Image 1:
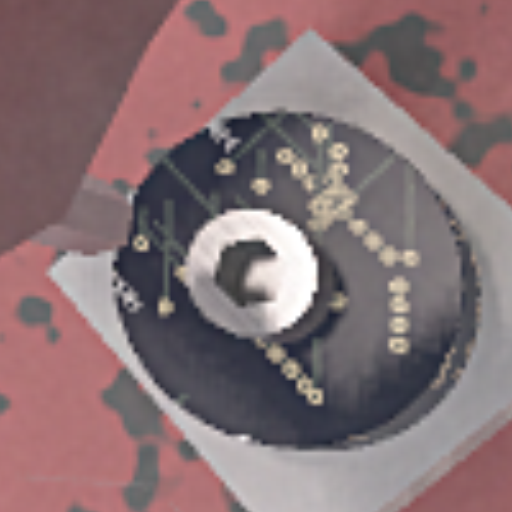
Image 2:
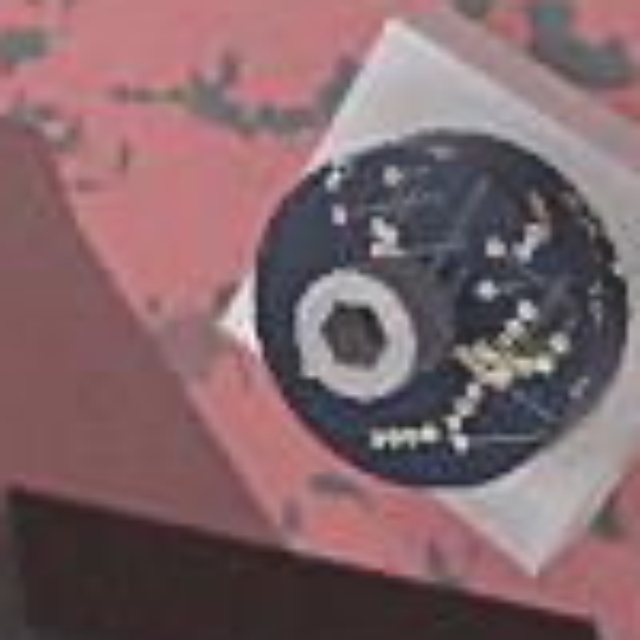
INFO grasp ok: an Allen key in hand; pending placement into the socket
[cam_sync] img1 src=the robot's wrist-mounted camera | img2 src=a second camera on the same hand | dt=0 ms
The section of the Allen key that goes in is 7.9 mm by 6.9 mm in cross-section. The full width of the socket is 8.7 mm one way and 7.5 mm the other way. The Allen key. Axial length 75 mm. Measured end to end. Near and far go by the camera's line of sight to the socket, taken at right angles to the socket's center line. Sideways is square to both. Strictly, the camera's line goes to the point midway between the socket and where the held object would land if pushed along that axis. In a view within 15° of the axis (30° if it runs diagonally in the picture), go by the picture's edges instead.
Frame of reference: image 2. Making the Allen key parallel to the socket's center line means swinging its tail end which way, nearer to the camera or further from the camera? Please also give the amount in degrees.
Hard to tell from this view: probably between 10 deg nearer and 32 deg further. A closer look or another angle would help.

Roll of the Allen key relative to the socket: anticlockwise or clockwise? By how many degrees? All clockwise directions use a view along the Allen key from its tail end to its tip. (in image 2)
anticlockwise, 6 deg

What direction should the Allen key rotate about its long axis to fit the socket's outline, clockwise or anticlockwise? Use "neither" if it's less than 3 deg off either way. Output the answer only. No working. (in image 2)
clockwise

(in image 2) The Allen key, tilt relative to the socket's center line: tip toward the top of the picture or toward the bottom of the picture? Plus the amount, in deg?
Hard to tell from this view: probably between 21 deg up and 21 deg down. I'd look again from closer, or from another side.

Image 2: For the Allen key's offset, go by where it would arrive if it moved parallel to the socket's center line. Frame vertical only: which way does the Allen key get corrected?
Toward the bottom

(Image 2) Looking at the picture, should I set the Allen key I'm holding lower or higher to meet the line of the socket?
lower
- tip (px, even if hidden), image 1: [100, 219]
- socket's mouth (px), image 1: [249, 271]
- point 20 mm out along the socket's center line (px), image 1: [202, 249]
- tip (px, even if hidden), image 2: [193, 342]
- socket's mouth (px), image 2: [354, 335]
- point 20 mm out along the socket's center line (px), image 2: [266, 377]
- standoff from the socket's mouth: 33.0 mm
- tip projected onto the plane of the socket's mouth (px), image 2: [346, 276]
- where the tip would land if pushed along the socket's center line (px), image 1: [191, 260]

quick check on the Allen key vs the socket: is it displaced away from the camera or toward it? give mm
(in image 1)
away from the camera, 6.6 mm

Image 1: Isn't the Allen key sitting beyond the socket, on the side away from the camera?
Yes
